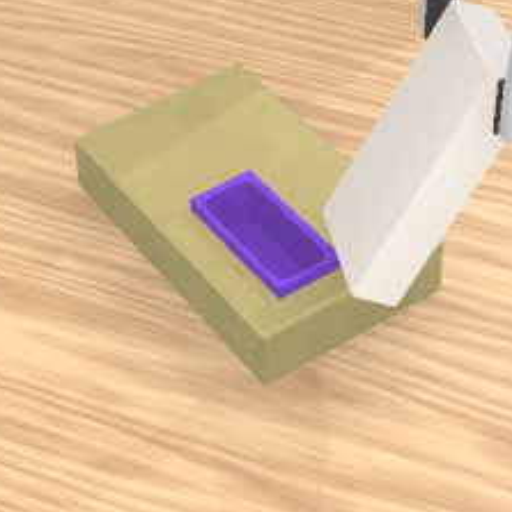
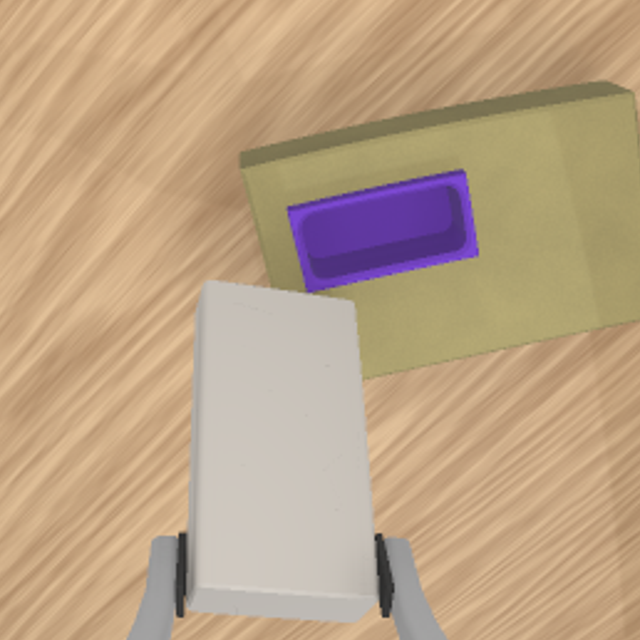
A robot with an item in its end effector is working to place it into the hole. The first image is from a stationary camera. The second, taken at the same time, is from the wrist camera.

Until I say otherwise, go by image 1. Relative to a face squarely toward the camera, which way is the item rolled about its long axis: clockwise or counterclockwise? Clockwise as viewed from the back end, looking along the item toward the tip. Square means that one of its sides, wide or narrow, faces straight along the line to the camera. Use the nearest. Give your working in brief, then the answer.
Across its tip, its midline runs from (336, 252) to (378, 263)
Square to the camera, that would run from (337, 245) to (378, 271)
So it's rolled about 33° counterclockwise
Answer: Counterclockwise

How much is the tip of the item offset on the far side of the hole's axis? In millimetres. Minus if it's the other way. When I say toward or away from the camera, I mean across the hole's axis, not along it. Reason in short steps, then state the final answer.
Image 1: tip at (357, 258), hole at (263, 226)
Image 2: tip at (274, 307), hole at (386, 233)
Let g be the gap along the axis, d the offset away from image 1's camera, and s the offset to the right in image 1
s ≈ 28.5 mm
In image 1 it looks -9.8 mm out along the axis: 0.7 g + 0.71 d - 0.03 s = -9.8
In image 2 it looks -34.5 mm across the axis (right is positive): 0.6 d - 0.8 s = -34.5
Solving: g = 7.0 mm, d = -19.5 mm
Answer: -19.5

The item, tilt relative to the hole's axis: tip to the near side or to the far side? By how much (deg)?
Near side, 12 degrees

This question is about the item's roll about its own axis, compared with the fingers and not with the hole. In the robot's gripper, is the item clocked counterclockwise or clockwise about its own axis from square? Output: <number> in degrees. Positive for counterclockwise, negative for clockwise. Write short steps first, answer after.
Across its tip, its midline runs from (336, 252) to (378, 263)
Square in the fingers, that would run from (338, 256) to (377, 260)
So it's rolled about 11° clockwise
Answer: -11

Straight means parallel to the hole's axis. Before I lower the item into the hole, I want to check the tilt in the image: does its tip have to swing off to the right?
Yes

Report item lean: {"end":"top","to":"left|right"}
{"end":"top","to":"right"}

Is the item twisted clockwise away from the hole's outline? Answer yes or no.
Yes

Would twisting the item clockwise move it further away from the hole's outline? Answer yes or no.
Yes

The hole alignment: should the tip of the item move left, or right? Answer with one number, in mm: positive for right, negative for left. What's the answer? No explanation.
-28.5

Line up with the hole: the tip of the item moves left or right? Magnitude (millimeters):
Left, 28.5 mm
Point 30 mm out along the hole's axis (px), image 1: (262, 156)
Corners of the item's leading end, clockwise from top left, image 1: (322, 212), (363, 223), (395, 307), (352, 296)
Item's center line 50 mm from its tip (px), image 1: (438, 130)
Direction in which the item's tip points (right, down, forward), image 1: [-0.37, 0.79, 0.49]
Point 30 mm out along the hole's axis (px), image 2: (406, 272)
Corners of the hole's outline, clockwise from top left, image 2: (298, 218), (458, 184), (469, 249), (314, 283)
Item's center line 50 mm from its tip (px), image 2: (279, 475)
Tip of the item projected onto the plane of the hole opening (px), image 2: (273, 297)
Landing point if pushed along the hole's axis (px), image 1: (357, 274)

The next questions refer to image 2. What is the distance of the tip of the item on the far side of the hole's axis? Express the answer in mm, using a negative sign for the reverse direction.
8.5

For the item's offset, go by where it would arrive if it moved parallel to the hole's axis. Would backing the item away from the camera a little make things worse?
Yes
